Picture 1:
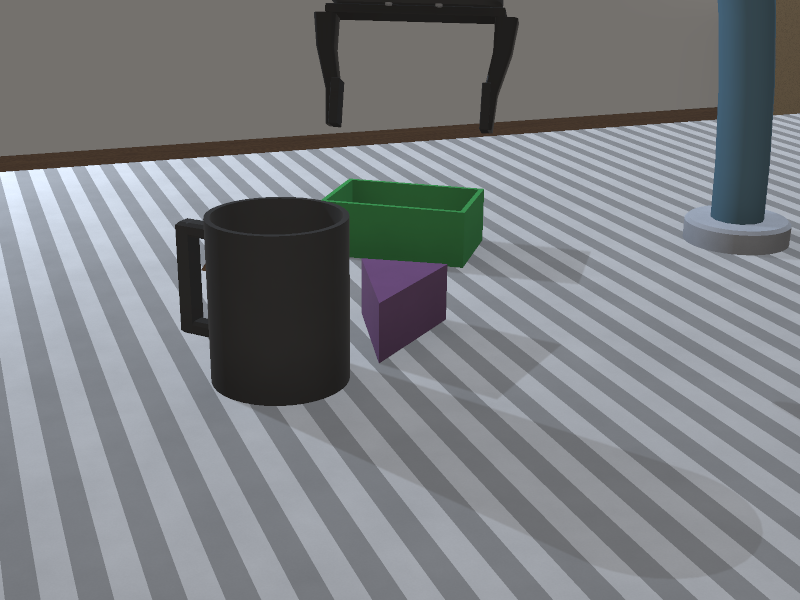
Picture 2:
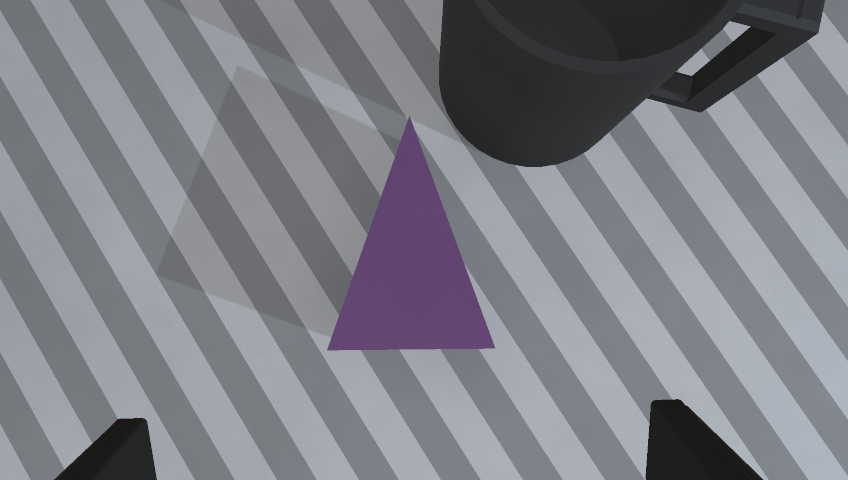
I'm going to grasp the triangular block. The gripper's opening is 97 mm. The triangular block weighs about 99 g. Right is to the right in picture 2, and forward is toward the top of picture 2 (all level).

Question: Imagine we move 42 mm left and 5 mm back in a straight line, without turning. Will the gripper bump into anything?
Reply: No.
